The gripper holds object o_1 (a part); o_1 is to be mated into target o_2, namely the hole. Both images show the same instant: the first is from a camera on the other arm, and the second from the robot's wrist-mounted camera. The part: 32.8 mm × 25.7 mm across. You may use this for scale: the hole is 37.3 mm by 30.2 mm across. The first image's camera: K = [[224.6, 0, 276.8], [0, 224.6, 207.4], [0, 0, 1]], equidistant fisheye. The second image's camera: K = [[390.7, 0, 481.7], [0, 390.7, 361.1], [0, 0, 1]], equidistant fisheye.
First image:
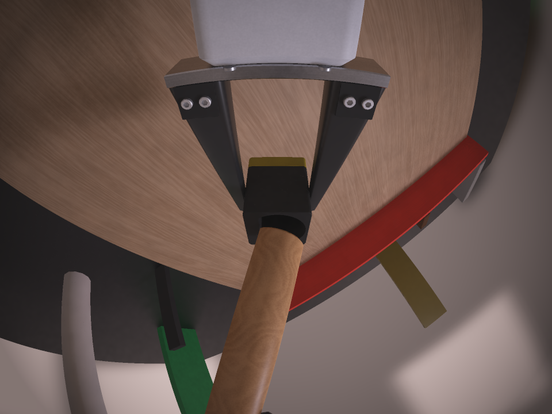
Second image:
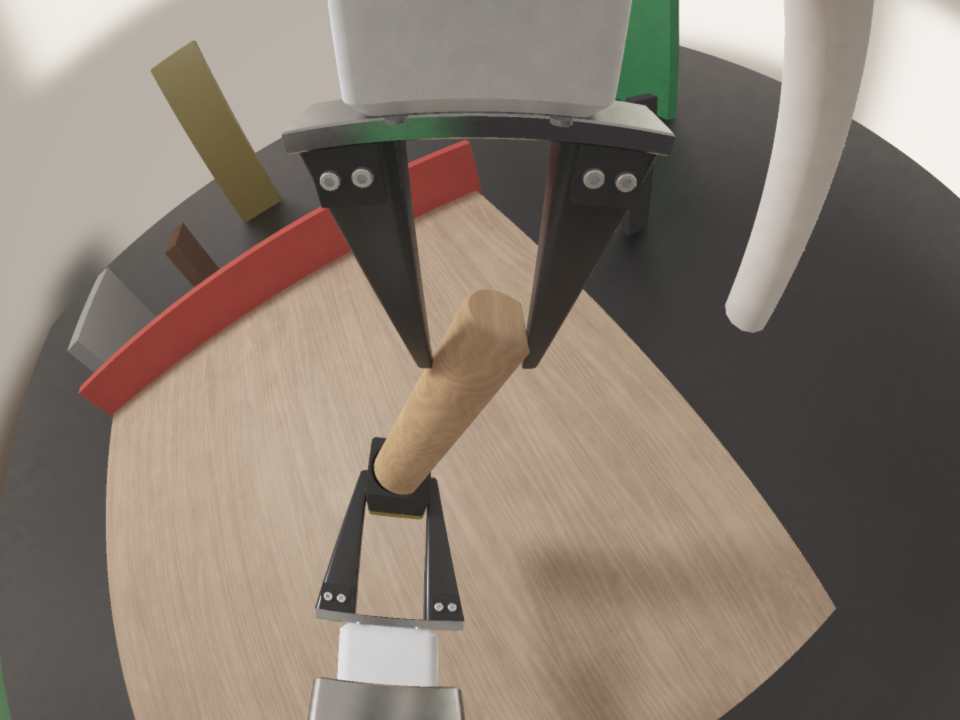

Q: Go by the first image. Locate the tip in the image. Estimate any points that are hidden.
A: (277, 239)
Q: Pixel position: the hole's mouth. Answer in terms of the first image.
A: (277, 230)
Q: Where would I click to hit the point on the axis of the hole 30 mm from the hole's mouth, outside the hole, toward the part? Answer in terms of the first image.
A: (277, 274)
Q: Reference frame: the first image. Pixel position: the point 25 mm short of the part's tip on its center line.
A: (266, 278)
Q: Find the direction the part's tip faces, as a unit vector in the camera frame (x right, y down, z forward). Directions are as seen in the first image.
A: [0.24, -0.83, 0.51]
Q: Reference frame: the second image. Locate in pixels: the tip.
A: (399, 470)
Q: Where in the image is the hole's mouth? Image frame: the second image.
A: (399, 467)
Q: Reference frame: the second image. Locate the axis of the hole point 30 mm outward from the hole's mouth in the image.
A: (401, 448)
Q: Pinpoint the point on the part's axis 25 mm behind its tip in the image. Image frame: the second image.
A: (411, 453)
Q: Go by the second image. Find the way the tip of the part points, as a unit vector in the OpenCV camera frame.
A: [-0.44, 0.62, 0.65]
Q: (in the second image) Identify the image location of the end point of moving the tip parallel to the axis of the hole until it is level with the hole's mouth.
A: (399, 476)
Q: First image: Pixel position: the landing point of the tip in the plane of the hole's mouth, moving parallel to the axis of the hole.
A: (277, 226)
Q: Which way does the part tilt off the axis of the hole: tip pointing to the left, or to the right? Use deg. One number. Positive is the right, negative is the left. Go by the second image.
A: -14
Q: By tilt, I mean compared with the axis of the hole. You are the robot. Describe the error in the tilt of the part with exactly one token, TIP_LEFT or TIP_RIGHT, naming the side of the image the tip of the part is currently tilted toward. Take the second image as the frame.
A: TIP_LEFT
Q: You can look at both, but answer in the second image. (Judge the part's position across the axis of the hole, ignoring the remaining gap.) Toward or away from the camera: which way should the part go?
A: Away from the camera
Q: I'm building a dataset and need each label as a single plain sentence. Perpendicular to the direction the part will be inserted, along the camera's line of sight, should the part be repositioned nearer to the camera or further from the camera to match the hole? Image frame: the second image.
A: It should be repositioned further from the camera.
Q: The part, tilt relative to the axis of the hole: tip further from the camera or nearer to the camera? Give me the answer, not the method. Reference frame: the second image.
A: Nearer
